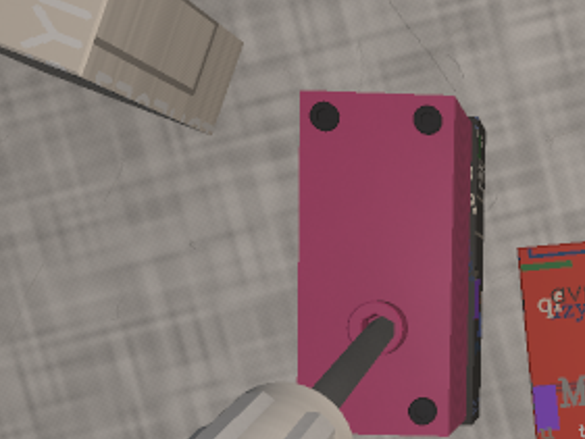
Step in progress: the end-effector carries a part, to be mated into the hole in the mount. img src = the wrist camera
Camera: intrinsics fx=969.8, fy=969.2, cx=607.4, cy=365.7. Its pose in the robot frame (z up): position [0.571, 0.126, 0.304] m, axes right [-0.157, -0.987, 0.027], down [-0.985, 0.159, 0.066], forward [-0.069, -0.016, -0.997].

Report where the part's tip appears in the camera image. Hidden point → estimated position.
(383, 328)

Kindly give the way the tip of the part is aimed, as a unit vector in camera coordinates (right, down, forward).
[0.00, -0.31, 0.95]

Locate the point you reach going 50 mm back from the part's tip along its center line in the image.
(312, 414)

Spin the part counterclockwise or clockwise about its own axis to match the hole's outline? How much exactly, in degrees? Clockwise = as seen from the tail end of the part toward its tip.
Clockwise, 1.9 deg

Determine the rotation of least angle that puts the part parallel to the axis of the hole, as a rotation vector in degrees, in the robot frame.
[4, 14, 0]

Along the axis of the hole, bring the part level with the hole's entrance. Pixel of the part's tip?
(385, 327)

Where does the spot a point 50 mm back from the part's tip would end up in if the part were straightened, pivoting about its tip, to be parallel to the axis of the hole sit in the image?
(316, 336)

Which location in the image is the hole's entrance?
(374, 328)

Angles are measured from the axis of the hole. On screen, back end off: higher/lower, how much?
Lower, 14.1°

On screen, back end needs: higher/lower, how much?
Higher, 14.1°

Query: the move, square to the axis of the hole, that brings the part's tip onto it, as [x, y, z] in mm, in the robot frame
[0.2, 2.3, 0.0]

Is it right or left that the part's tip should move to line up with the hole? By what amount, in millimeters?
Left, 2.3 mm

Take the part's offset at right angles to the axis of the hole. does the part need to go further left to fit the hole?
yes

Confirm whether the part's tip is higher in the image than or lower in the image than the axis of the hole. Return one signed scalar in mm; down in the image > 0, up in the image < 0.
-0.1

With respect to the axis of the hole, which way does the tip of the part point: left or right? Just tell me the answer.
Right

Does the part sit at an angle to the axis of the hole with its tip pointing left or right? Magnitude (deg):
Right, 1.5 deg

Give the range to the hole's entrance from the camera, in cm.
20.8 cm

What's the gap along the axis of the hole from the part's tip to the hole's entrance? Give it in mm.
Can't tell exactly when looking along the axis: probably 0 to 12 mm. A side view would help.
